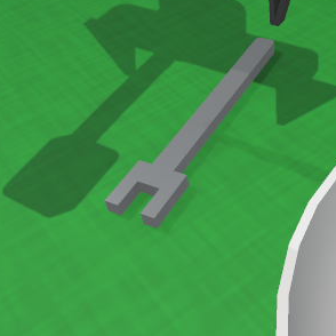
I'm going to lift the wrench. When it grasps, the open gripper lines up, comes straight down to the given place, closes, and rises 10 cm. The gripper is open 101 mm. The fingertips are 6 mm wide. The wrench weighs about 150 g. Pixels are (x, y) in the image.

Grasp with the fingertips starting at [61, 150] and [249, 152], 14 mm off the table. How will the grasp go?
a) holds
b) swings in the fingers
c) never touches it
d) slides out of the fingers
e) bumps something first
c
